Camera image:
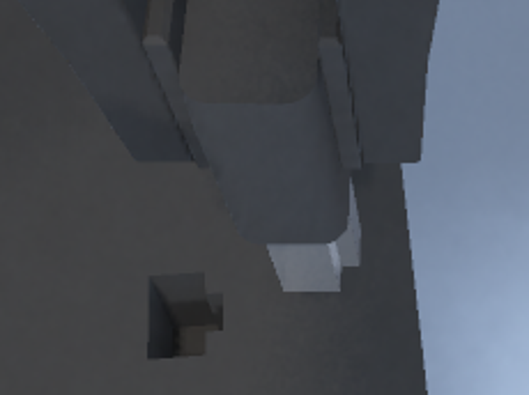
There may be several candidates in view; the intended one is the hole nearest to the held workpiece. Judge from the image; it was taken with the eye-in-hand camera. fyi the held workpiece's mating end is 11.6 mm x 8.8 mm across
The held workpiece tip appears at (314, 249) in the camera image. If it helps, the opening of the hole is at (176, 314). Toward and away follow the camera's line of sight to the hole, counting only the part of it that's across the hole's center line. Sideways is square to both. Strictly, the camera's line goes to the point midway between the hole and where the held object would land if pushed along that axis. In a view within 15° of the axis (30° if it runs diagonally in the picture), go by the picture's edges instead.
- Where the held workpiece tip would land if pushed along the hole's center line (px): (321, 295)
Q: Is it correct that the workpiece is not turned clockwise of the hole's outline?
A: No
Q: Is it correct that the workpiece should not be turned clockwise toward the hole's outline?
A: Yes
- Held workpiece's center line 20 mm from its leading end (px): (288, 156)
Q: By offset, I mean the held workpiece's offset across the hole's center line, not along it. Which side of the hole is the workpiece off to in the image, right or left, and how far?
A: Right, 18.3 mm
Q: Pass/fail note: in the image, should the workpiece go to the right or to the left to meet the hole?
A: To the left
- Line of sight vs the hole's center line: 30°
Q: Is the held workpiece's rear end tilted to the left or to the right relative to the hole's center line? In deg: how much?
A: 4° left
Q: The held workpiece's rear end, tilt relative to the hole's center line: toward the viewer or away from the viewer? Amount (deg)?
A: 3° toward
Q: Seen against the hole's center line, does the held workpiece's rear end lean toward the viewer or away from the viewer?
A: Toward
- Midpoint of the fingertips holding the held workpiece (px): (283, 129)
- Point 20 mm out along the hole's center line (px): (138, 230)
